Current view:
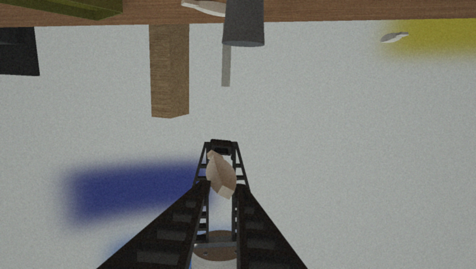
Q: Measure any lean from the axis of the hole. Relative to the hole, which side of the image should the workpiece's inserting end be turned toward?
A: Right
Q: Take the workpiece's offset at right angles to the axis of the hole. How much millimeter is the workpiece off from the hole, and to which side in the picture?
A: 6 mm to the left
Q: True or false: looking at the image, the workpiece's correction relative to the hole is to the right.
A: True
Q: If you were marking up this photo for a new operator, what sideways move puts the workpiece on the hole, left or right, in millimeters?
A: Right, 6 mm
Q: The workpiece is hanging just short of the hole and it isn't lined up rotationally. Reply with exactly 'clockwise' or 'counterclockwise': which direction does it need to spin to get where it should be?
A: counterclockwise
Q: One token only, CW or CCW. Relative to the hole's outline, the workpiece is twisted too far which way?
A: CW
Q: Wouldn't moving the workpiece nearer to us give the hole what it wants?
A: No
